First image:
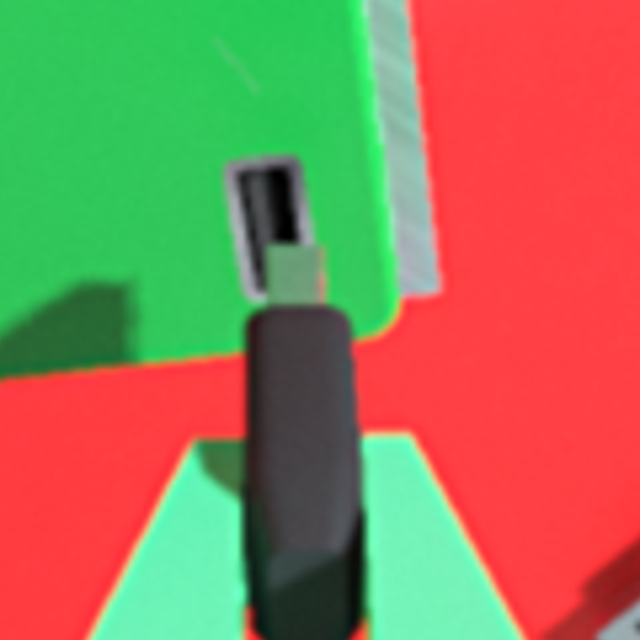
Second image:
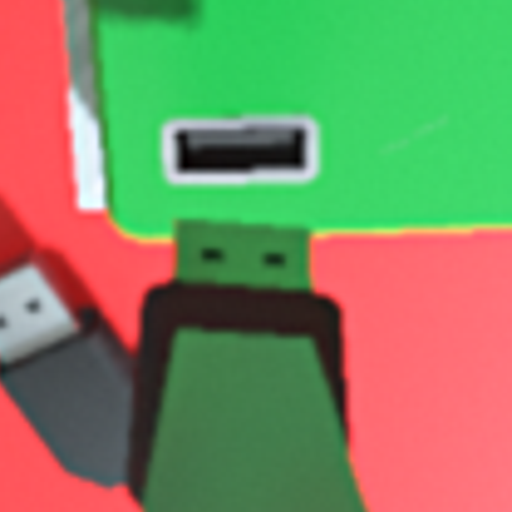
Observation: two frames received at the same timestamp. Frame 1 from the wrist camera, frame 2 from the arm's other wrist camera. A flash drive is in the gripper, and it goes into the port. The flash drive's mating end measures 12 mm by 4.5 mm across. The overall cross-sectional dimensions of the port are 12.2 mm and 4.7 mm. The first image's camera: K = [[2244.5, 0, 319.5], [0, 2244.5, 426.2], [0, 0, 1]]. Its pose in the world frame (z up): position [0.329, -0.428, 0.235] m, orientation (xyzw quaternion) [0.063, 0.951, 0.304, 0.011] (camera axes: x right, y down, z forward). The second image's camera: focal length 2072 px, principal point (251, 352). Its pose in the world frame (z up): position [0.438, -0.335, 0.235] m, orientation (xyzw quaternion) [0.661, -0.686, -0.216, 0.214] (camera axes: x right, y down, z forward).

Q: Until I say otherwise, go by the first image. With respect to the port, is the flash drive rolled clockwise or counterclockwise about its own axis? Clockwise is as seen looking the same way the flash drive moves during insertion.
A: clockwise
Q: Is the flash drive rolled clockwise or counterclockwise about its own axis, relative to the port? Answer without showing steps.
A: clockwise
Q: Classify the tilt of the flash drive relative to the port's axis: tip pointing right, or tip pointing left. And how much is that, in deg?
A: 1 degree left
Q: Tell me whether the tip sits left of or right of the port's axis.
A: right
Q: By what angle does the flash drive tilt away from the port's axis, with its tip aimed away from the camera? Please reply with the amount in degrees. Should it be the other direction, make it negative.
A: -1
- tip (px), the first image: (294, 307)
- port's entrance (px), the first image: (272, 229)
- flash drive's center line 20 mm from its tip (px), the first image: (301, 455)
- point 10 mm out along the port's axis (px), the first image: (272, 291)
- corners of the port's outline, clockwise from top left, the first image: (234, 170), (290, 163), (308, 286), (255, 292)
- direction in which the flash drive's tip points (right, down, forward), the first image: [-0.03, -0.59, 0.81]
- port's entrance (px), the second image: (240, 150)
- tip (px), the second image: (241, 242)
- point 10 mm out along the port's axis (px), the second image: (241, 207)
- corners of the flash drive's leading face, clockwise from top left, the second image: (174, 215), (312, 226), (307, 269), (171, 259)
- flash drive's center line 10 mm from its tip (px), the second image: (240, 309)
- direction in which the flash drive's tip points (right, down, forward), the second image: [0.00, -0.59, 0.81]
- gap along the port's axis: 12.8 mm
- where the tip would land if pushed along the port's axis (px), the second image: (241, 167)
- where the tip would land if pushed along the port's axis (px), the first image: (293, 227)
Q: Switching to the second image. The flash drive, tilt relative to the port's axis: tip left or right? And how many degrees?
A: 1 degree right
